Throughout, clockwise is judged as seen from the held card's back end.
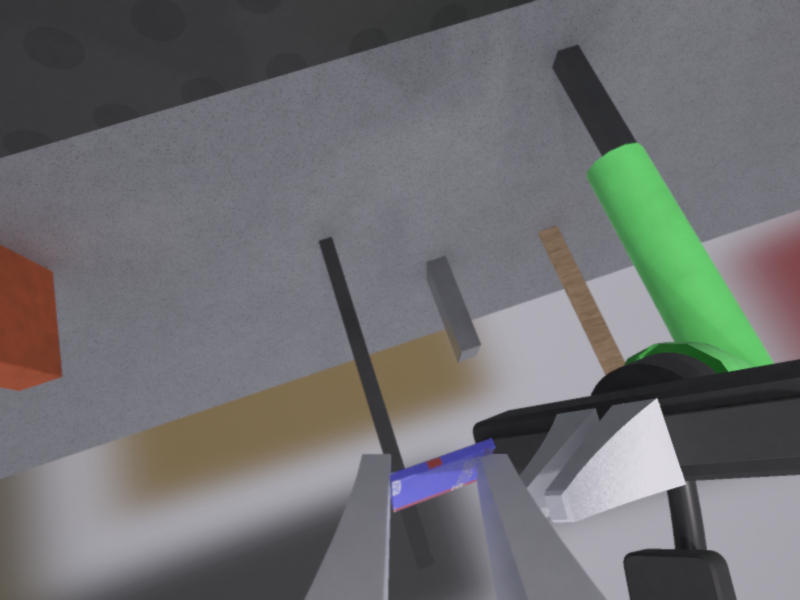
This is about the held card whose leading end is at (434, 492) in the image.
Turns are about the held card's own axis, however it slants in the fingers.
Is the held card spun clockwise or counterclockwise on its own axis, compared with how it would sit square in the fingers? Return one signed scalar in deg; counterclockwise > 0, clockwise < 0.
19
